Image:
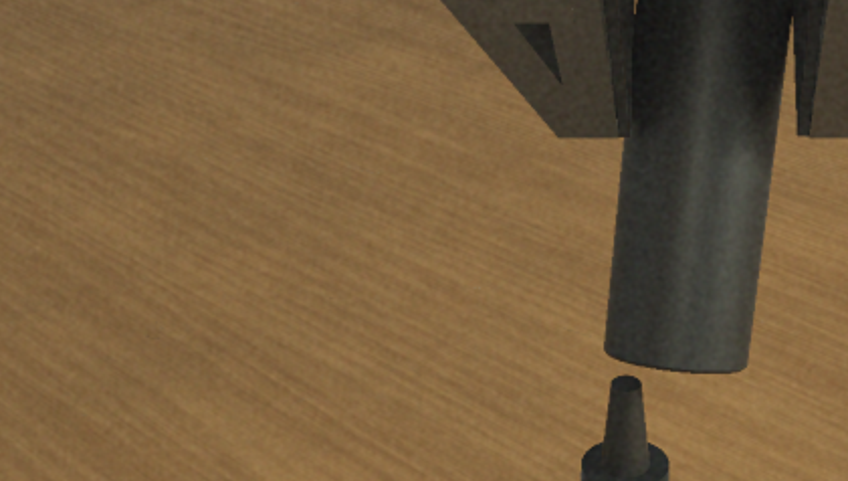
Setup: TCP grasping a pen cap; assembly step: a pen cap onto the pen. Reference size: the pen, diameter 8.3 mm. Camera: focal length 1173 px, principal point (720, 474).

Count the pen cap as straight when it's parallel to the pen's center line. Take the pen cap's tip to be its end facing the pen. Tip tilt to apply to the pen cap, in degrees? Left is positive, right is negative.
-5°

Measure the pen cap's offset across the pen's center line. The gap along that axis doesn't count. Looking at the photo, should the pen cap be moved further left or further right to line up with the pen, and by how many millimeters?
Further left, 3.9 mm

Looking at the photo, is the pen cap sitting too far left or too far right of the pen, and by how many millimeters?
Too far right, 3.9 mm

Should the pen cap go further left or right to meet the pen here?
left

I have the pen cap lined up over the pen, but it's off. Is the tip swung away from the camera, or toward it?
Toward the camera.

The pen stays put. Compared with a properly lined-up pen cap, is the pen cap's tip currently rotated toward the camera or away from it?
The tip is rotated 22° toward the camera.
